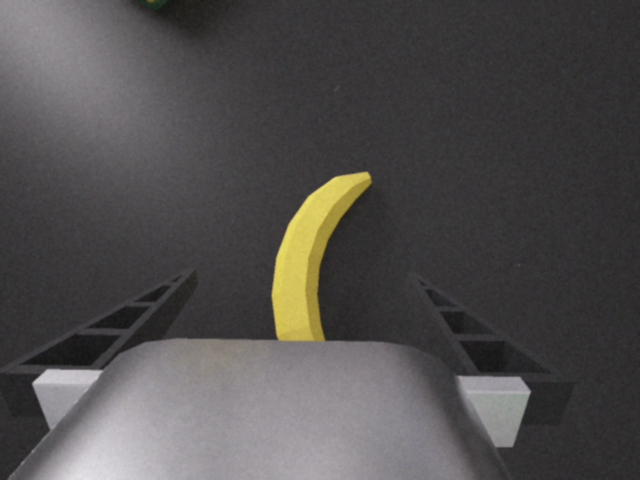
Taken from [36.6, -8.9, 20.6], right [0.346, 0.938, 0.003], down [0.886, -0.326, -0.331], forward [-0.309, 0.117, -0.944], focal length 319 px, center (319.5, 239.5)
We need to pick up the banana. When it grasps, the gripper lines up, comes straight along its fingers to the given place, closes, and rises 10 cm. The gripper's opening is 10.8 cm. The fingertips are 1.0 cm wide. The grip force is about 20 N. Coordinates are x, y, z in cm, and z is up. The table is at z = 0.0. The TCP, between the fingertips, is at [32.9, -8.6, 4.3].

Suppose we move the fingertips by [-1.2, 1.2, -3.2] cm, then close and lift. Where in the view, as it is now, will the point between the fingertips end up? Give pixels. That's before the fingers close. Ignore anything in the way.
[315, 265]

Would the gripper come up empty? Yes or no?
No
